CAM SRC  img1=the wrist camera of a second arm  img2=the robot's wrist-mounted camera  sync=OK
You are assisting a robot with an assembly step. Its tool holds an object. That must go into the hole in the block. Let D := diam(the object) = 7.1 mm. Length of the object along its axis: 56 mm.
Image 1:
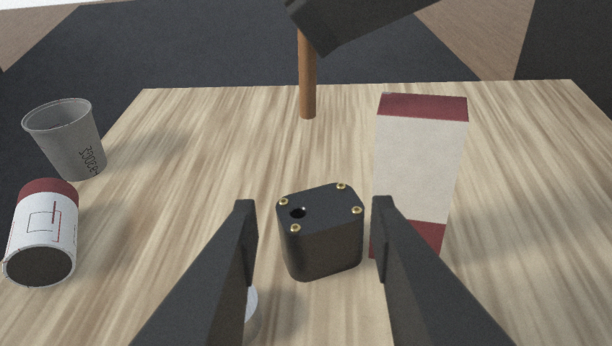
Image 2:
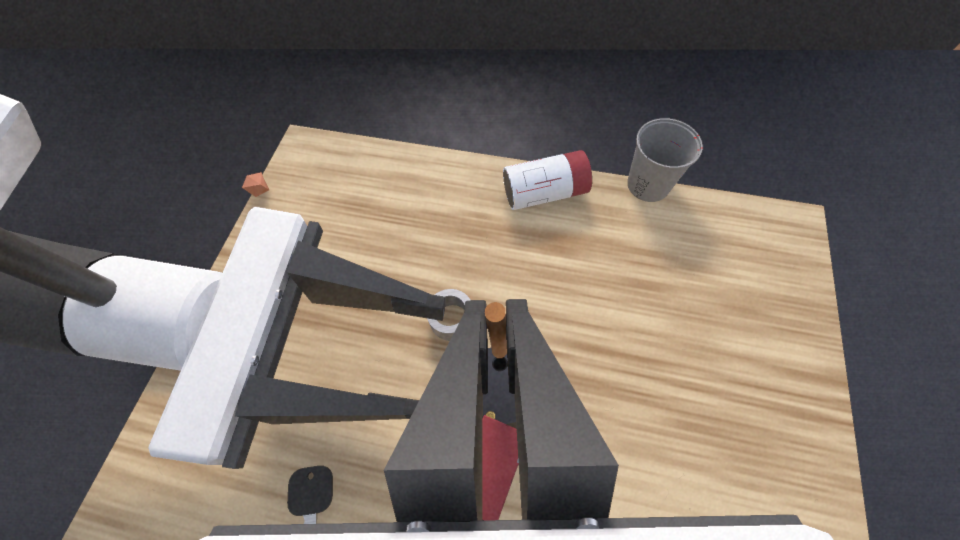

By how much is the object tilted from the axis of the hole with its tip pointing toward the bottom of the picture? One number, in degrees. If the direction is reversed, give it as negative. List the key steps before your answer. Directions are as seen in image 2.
Tip at [499, 350]
50 mm back along its center line: [495, 317]
If it were straight, that would be at [499, 310]
The difference has a component of 6.2 px toward the bottom of the picture
At about 2.68 px/mm, that's 6.2 / 2.68 = 2.3 mm
Its upper end leans asin(2.3 / 50) = 3° that way, so its tip points toward the top of the picture
Answer: -3

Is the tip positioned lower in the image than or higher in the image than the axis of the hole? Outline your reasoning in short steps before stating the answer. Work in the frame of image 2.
Tip at [499, 350], hole at [499, 363]
Gap along the axis ≈ 56.3 mm
Pushed straight in, it lands at [499, 377]
Its miss has a component of 14.2 px toward the bottom of the picture
Scale that way ≈ 1.73 px/mm
Offset = 14.2 / 1.73 = 8.2 mm
Answer: Lower

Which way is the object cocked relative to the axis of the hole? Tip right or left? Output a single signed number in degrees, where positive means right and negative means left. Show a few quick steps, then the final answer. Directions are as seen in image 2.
Tip at [499, 350]
50 mm back along its center line: [495, 317]
If it were straight, that would be at [499, 310]
The difference has a component of 3.4 px left
At about 2.85 px/mm, that's 3.4 / 2.85 = 1.2 mm
Its upper end leans asin(1.2 / 50) = 1° that way, so its tip points right
Answer: 1
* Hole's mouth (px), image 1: [298, 212]
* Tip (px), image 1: [307, 115]
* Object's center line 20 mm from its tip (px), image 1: [307, 71]
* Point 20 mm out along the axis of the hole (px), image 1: [295, 182]
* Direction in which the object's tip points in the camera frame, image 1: [0.01, 0.77, 0.64]
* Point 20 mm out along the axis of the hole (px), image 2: [499, 354]
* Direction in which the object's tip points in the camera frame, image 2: [0.05, 0.39, 0.92]
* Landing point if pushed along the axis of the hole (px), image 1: [314, 210]
